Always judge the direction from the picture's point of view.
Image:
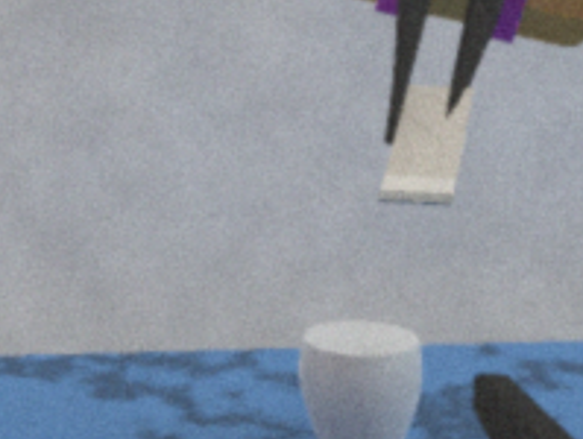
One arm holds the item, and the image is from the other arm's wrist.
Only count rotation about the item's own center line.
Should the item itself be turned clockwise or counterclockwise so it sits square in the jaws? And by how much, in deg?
15° clockwise

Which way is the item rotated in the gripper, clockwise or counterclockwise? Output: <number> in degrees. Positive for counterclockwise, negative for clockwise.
+15
